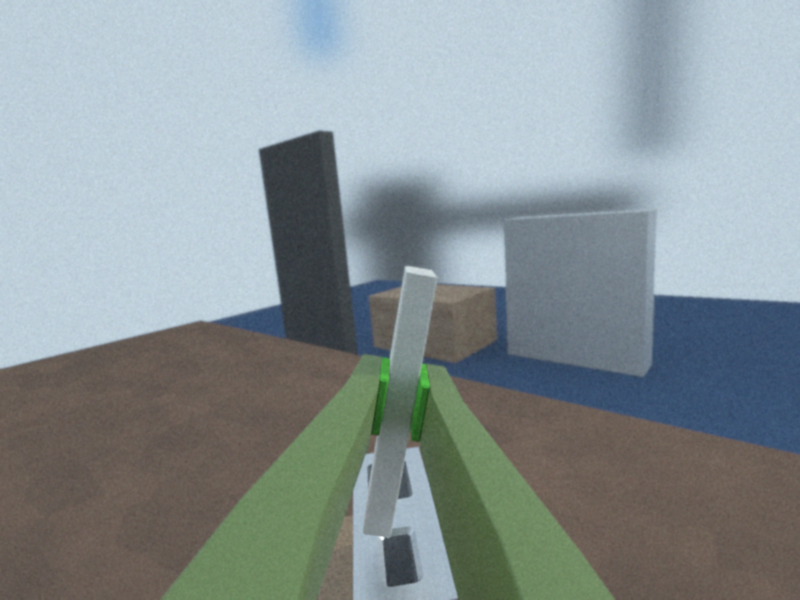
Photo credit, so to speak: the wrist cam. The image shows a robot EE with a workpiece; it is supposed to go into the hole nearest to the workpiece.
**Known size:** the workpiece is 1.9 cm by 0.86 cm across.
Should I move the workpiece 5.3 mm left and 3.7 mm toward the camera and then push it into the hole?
No. That move goes the wrong way. Tilt the workpiece's rear end 14° left, pivoting on its tip. Roll it 6° counterclockwise, as seen from its rear end. Shift the workpiece 5.3 mm right and 3.7 mm toward the camera. Then guide it straight in.

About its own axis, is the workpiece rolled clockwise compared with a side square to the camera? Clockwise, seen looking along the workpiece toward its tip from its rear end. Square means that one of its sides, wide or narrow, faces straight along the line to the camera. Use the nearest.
no
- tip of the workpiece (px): (378, 515)
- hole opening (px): (398, 554)
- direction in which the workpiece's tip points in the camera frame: [-0.16, 0.97, 0.16]
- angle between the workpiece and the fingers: 90°

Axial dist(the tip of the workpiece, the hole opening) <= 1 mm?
no
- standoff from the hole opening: 11.9 mm
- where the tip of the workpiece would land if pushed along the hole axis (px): (381, 547)
